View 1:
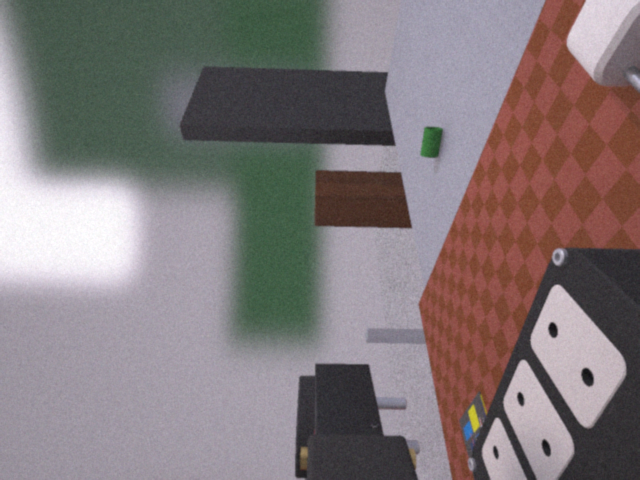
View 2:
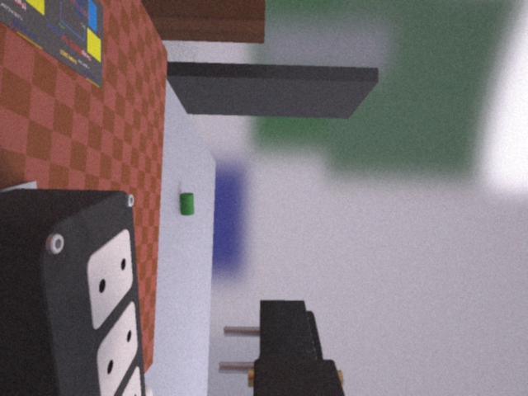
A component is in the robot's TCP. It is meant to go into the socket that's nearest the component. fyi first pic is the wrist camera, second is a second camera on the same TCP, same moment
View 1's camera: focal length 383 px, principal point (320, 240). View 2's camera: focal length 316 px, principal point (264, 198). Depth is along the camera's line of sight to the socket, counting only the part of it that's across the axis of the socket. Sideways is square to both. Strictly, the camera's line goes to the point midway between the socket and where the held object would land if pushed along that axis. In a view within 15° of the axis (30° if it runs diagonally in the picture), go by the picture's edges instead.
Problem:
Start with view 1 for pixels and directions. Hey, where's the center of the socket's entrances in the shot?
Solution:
(532, 422)
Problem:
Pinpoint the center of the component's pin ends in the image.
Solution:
(411, 424)
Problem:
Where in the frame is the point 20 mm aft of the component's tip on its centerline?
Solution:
(356, 423)
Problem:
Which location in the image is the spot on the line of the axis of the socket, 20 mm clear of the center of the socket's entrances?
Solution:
(477, 421)
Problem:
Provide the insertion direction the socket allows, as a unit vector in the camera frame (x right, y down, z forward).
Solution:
[1.00, 0.02, 0.02]
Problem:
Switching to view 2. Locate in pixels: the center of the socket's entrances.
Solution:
(120, 350)
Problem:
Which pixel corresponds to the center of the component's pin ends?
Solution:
(221, 348)
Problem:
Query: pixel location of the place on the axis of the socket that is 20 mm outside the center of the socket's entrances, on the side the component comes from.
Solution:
(166, 351)
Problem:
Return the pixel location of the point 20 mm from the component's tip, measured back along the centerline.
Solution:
(267, 348)
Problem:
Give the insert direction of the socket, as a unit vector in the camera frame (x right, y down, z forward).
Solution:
[-1.00, -0.02, -0.02]
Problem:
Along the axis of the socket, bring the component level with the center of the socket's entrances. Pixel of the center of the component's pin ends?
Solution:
(119, 347)
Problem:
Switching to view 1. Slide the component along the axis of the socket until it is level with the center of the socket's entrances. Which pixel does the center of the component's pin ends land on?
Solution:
(531, 425)
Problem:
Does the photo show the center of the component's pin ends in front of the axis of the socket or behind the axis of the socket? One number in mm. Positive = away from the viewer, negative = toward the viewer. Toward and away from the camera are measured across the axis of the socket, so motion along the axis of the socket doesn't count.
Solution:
1.4
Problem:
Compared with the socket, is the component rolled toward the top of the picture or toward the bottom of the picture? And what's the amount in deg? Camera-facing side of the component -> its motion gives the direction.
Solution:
9° up
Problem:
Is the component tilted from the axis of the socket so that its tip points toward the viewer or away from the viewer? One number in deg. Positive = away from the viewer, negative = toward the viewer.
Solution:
0
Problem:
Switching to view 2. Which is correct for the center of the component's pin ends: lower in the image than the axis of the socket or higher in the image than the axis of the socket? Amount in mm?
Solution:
1.3 mm higher
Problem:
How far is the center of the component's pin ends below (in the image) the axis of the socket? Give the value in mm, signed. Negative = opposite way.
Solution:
-1.3
